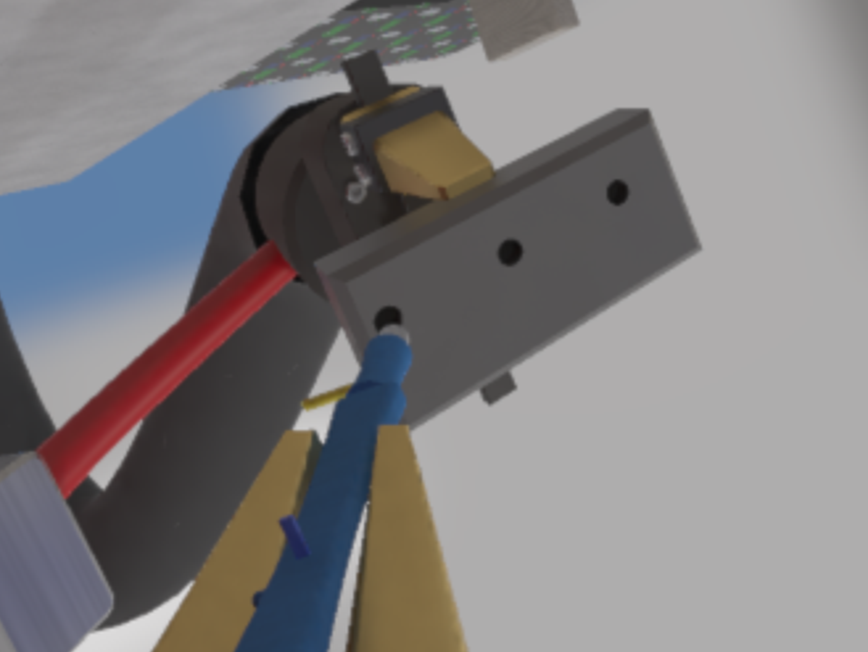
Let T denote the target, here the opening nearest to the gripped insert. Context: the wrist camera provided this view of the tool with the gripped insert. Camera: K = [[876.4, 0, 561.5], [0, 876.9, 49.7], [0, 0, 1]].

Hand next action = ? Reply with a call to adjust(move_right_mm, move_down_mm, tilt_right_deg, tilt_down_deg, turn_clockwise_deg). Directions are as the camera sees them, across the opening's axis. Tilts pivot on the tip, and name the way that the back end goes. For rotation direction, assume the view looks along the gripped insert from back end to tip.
adjust(5.9, 3.9, 25, -13, 0)
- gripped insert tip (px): [394, 338]
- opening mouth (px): [388, 320]
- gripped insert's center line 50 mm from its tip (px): [301, 595]
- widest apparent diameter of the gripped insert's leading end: 31 px
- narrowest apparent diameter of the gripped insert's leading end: 28 px
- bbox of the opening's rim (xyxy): [373, 305, 402, 335]
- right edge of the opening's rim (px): [402, 318]
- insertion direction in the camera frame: [-0.43, 0.05, 0.90]
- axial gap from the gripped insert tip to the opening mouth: 26.2 mm
